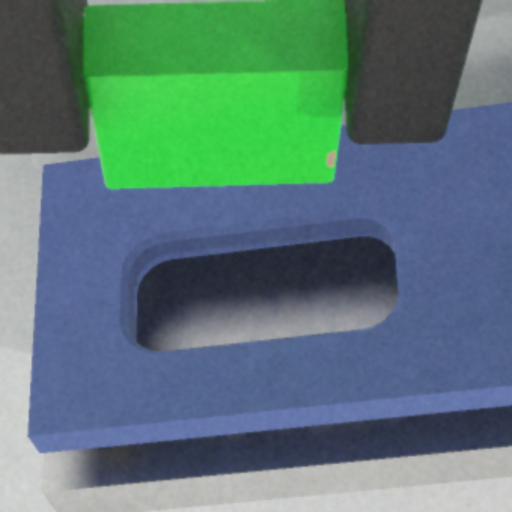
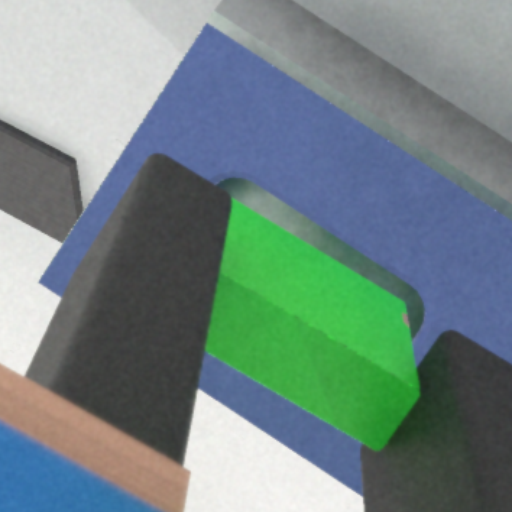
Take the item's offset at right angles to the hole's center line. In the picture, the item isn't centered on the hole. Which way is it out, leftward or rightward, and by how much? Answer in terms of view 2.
Rightward, 1 mm

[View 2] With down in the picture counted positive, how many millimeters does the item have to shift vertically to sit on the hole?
3 mm

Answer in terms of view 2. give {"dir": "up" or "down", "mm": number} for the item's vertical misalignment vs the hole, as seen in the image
{"dir": "up", "mm": 3}

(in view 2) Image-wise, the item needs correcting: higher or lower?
Lower

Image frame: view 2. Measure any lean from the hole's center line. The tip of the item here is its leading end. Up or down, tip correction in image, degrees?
Down 15°

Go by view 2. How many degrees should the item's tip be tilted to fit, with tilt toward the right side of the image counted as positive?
3°

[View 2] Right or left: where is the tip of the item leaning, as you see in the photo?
left

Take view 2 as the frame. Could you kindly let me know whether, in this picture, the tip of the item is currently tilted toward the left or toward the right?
The tip is tilted toward the left.
